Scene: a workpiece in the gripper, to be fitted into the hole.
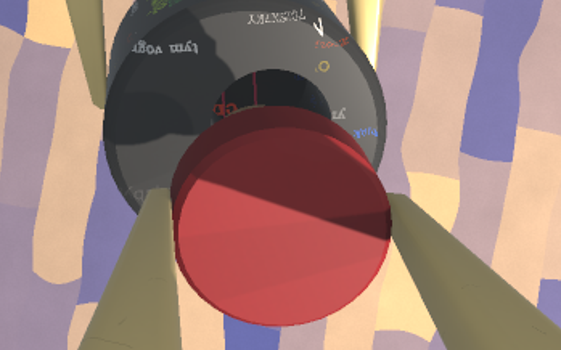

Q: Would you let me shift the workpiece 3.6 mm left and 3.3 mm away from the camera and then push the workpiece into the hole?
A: Not yet. That move goes the wrong way. Shift the workpiece 3.6 mm right and 3.3 mm away from the camera. Then guide it straight in.
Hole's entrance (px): (271, 126)
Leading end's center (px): (257, 151)
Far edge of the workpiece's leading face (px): (271, 194)
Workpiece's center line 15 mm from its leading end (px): (270, 194)

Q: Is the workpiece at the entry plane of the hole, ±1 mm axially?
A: No
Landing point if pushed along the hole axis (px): (246, 116)
